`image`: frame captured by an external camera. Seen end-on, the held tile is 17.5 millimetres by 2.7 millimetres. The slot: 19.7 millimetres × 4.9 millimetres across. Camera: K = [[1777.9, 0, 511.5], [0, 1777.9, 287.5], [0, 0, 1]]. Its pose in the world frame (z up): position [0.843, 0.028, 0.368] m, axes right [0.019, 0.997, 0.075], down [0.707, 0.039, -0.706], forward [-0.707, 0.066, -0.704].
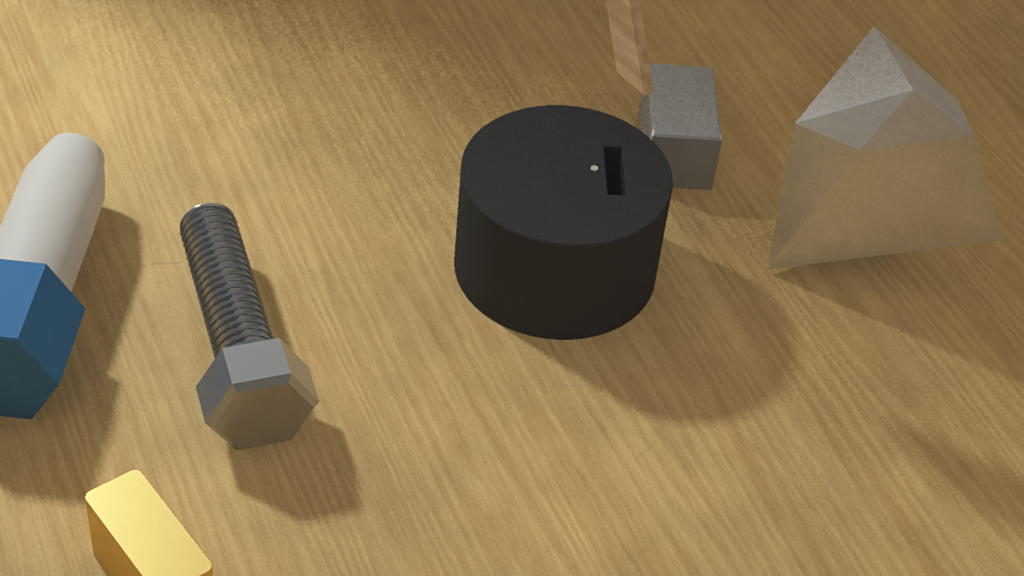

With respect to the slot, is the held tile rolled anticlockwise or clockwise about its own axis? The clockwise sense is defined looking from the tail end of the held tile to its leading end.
anticlockwise
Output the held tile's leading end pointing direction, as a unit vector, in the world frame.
[0.24, 0.24, -0.94]
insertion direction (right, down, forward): [-0.07, 0.71, 0.70]
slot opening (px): (614, 169)
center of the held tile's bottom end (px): (635, 82)
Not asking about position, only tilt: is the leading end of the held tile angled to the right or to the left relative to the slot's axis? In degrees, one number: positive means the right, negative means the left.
+16
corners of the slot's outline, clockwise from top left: (603, 145), (621, 146), (626, 194), (608, 193)
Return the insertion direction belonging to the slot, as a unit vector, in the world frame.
[0.00, 0.00, -1.00]
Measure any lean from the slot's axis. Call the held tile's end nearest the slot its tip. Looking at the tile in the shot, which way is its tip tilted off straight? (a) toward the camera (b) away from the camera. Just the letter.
a
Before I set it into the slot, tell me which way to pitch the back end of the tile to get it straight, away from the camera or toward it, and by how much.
Toward the camera by 12°
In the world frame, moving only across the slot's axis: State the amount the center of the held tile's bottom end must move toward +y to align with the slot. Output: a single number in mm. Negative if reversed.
-0.4
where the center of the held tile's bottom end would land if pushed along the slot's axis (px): (618, 190)
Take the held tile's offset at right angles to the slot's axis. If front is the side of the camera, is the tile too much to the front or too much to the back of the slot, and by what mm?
Too much to the front, 8.0 mm.
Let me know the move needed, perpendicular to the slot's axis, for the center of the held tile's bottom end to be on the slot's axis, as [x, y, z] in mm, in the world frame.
[-8.2, -0.4, 0.0]
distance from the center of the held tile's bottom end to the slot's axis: 8.2 mm
